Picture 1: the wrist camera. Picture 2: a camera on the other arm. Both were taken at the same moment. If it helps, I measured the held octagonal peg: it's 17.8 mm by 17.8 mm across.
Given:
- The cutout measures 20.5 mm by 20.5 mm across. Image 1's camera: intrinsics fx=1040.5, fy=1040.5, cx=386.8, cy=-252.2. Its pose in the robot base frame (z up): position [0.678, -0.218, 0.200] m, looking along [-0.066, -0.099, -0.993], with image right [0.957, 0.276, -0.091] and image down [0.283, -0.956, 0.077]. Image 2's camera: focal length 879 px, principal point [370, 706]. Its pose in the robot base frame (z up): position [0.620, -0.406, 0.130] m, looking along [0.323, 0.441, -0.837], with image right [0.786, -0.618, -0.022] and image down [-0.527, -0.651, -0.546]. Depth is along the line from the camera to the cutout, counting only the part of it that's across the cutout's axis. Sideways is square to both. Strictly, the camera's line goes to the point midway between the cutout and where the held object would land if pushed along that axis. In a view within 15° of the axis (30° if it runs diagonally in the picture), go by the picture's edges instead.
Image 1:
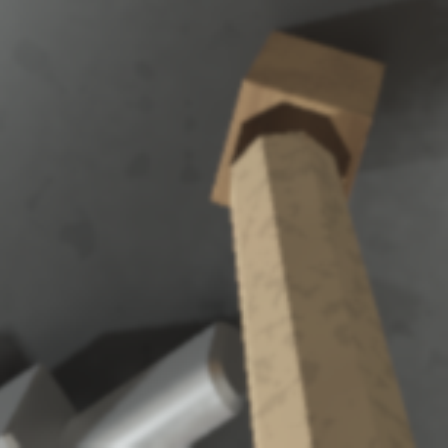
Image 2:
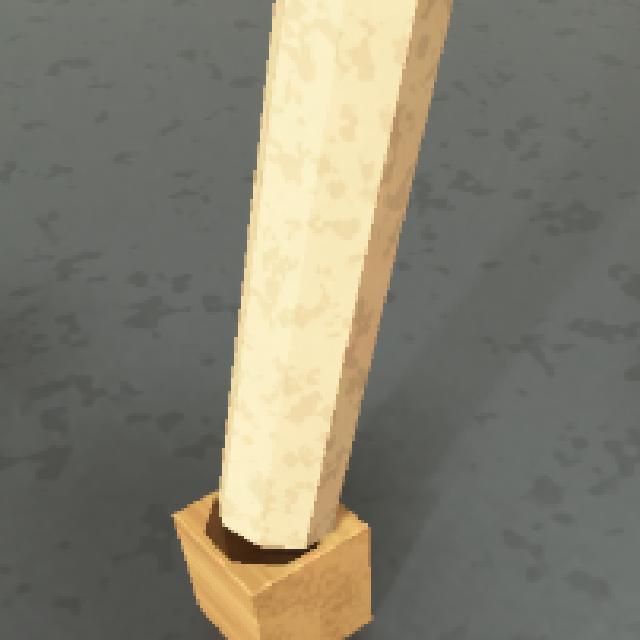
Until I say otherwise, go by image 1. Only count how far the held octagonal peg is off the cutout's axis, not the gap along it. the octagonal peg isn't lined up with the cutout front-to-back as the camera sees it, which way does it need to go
forward, toward the camera

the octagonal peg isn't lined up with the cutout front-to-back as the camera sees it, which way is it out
back, away from the camera

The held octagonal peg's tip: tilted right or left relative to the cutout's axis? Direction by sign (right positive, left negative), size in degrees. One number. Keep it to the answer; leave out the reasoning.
-18

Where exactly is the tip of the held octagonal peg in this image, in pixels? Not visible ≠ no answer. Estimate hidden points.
[283, 181]

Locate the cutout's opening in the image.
[290, 160]

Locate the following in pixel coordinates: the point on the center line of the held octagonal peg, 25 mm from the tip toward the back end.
[300, 274]

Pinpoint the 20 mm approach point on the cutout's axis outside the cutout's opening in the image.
[267, 220]

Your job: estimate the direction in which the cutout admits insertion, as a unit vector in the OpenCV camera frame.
[0.09, -0.08, 0.99]

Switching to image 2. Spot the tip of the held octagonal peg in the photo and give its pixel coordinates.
[275, 514]

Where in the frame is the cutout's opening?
[269, 519]

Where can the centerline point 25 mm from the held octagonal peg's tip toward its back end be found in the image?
[300, 368]

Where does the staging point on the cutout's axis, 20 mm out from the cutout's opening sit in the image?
[253, 421]

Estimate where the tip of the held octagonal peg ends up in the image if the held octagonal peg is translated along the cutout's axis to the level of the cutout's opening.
[277, 527]

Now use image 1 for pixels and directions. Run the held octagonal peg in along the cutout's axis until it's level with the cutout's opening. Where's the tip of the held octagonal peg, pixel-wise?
[286, 173]

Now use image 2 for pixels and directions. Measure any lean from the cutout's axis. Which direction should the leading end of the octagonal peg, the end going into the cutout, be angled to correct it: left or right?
right

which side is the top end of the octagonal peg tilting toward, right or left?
right

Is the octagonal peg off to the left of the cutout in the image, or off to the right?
It's off to the right.

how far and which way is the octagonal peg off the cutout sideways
1.1 mm right
